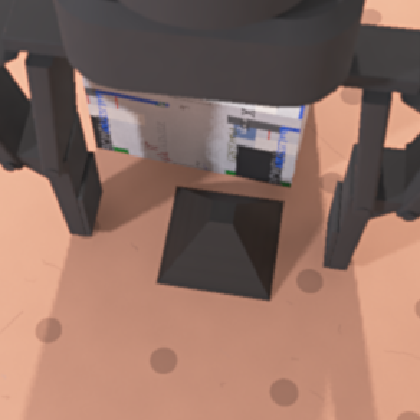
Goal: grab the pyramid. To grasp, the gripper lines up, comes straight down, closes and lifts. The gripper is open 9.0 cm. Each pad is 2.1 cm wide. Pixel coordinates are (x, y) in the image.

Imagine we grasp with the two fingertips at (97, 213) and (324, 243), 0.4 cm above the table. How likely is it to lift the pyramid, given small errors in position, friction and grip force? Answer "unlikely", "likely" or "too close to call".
too close to call
